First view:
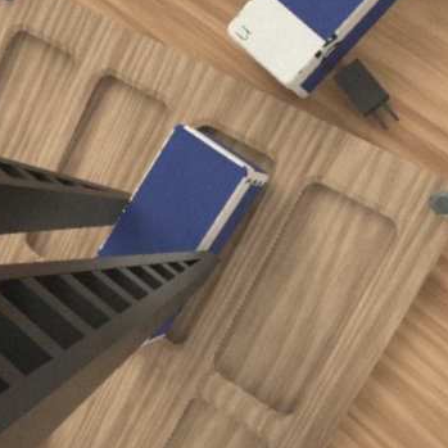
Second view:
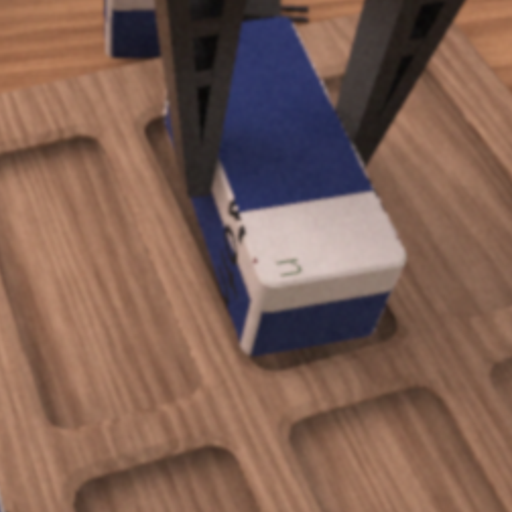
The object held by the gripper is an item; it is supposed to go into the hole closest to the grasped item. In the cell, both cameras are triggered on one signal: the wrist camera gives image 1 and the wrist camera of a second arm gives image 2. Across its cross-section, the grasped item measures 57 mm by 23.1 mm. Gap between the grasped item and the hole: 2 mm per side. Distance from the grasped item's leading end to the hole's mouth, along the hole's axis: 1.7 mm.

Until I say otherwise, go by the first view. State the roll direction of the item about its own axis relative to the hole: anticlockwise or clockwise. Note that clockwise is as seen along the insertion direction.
clockwise
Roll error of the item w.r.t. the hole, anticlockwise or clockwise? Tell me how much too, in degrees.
6 degrees clockwise
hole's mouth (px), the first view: [189, 235]
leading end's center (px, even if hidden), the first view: [183, 236]
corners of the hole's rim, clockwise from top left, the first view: [198, 119], [280, 162], [181, 350], [107, 301]
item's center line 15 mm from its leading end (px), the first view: [163, 238]
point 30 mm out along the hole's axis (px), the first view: [148, 238]
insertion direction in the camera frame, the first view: [0.39, 0.01, 0.92]
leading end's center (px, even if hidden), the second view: [260, 215]
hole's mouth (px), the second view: [261, 215]
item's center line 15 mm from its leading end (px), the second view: [272, 162]
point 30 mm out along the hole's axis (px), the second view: [288, 102]
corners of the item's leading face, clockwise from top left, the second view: [164, 115], [270, 98], [374, 334], [246, 356]
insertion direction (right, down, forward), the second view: [0.02, 0.60, 0.80]
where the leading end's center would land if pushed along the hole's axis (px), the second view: [258, 220]
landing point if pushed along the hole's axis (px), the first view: [185, 236]
